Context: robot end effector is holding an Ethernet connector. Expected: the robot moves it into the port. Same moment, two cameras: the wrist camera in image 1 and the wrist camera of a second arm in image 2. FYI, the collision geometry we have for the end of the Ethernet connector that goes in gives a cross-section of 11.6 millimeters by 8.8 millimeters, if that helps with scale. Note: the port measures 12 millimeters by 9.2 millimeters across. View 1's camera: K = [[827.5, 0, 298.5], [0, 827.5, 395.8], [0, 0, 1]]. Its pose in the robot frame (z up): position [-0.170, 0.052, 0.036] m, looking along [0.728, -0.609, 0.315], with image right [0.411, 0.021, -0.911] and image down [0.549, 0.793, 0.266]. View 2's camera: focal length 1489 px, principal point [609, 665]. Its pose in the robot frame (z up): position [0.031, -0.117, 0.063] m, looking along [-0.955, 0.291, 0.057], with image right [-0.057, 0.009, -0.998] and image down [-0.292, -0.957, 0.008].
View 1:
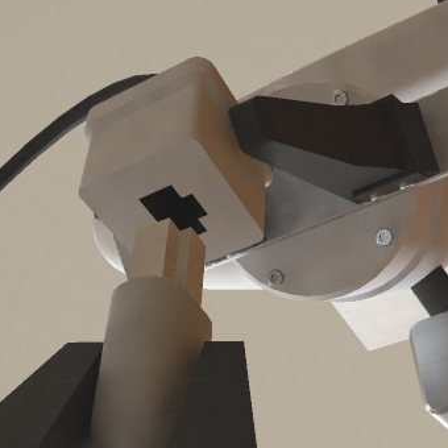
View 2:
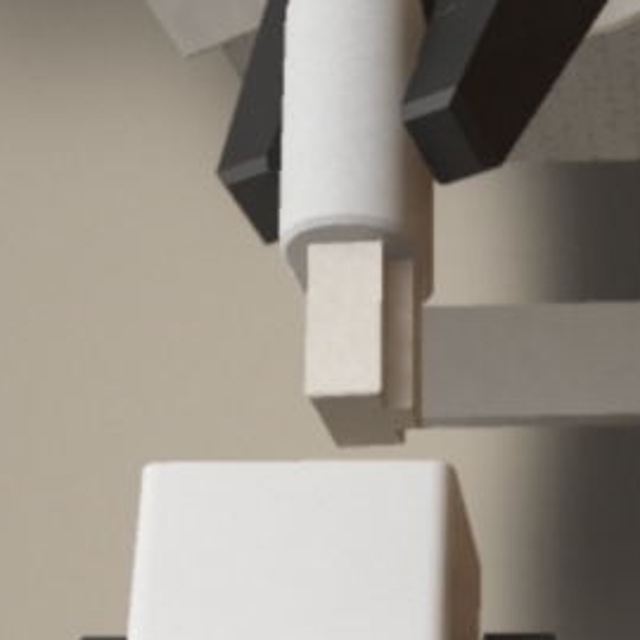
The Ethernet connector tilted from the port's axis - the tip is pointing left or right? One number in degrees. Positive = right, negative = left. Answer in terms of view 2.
1.8
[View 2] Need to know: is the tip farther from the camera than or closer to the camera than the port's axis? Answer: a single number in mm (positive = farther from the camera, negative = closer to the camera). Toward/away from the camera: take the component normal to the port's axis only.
1.5
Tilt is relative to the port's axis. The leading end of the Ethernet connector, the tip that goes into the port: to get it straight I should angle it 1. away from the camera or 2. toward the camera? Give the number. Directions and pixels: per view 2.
2
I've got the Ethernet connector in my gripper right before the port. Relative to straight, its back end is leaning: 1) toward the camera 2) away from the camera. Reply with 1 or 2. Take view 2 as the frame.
1
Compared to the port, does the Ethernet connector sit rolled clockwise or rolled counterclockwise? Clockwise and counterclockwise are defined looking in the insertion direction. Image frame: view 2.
Clockwise
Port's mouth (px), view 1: [173, 215]
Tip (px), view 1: [171, 245]
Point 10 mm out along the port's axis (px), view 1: [168, 253]
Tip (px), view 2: [356, 421]
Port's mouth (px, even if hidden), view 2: [326, 523]
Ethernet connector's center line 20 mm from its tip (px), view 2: [359, 225]
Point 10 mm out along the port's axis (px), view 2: [332, 419]
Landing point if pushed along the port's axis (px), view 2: [351, 531]
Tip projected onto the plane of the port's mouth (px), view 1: [176, 204]
